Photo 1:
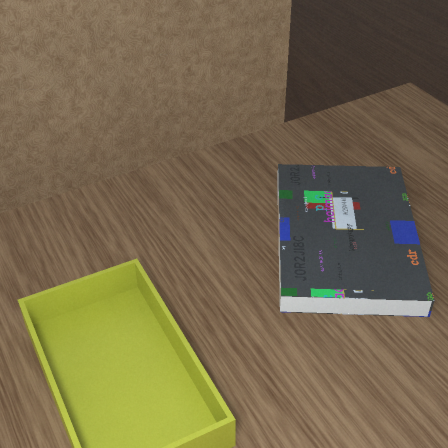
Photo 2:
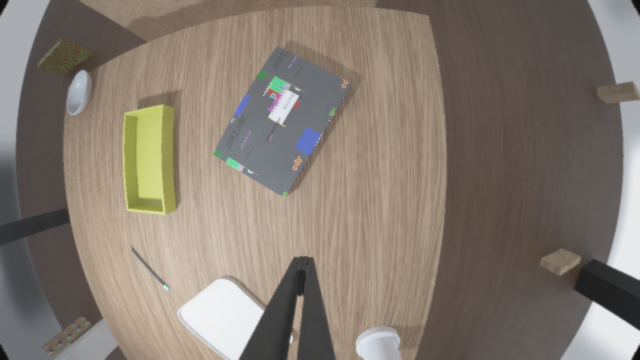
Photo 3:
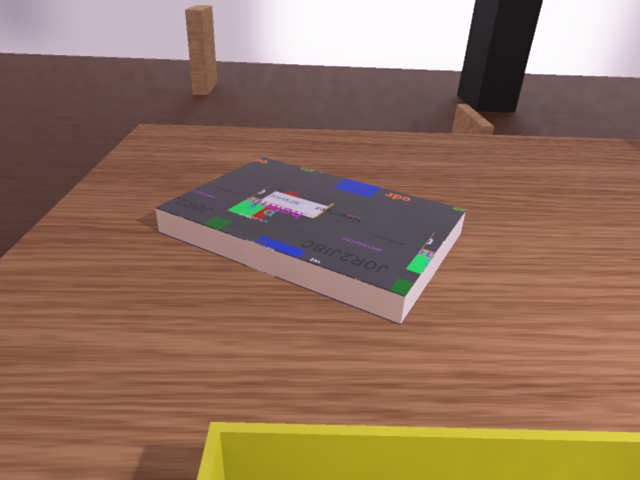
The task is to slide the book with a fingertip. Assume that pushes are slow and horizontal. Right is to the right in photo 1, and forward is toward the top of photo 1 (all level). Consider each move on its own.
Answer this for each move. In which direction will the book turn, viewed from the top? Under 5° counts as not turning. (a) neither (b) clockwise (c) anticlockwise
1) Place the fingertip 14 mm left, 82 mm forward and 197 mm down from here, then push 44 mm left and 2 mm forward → a
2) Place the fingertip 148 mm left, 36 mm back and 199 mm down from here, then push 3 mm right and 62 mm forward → b
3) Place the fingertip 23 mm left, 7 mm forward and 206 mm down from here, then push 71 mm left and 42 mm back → b
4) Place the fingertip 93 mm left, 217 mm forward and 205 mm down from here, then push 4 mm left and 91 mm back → a
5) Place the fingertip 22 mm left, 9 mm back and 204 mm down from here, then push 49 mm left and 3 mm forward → b
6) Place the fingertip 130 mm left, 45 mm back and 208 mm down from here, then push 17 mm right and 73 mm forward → a
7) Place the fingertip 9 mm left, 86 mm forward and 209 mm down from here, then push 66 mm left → a
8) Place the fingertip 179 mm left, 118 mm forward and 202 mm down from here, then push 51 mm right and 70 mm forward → b
